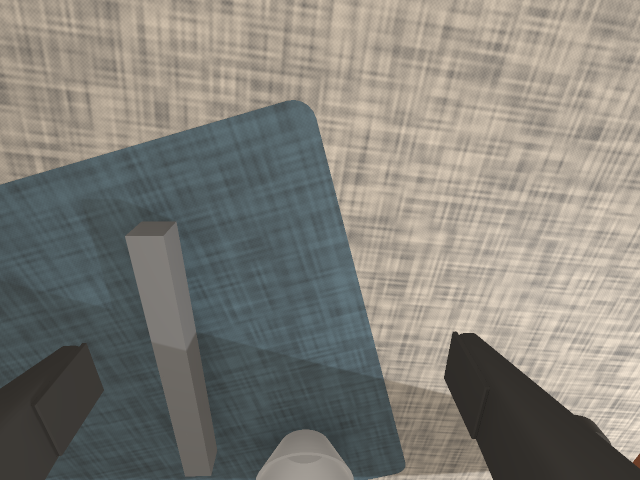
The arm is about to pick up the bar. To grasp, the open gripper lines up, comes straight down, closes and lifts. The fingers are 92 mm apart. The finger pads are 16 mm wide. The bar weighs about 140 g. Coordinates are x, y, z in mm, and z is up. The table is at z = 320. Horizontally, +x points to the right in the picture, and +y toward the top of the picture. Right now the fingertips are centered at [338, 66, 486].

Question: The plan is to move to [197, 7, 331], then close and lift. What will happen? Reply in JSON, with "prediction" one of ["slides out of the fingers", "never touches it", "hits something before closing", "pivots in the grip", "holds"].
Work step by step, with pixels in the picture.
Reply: Open fingertips: [34, 272] and [164, 268]
Their height above the table: 11 mm
Way in: a finger hits the bar at [154, 268].
Answer: {"prediction": "hits something before closing"}

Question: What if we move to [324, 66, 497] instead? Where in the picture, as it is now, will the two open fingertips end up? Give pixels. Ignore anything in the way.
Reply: [4, 405] and [403, 390]

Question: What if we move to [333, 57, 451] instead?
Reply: [140, 311] and [394, 304]

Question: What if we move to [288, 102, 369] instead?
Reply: [100, 145] and [280, 142]

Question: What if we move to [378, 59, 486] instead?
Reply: [253, 381] and [585, 369]

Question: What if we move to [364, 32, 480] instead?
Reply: [216, 430] and [502, 419]
